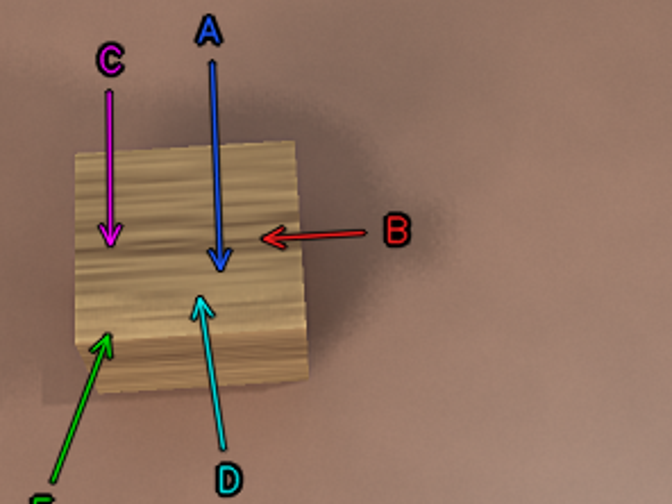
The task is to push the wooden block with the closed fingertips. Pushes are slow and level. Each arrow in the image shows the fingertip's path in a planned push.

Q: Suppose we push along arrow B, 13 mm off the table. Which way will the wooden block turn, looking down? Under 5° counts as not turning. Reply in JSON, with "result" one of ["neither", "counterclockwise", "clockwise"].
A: {"result": "counterclockwise"}
